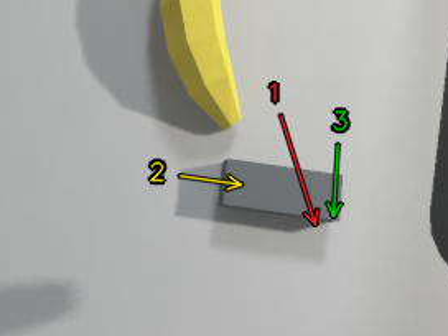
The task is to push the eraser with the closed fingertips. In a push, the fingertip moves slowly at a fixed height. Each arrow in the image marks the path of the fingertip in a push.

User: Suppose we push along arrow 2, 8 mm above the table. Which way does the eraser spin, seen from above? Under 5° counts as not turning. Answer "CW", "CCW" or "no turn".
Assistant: no turn
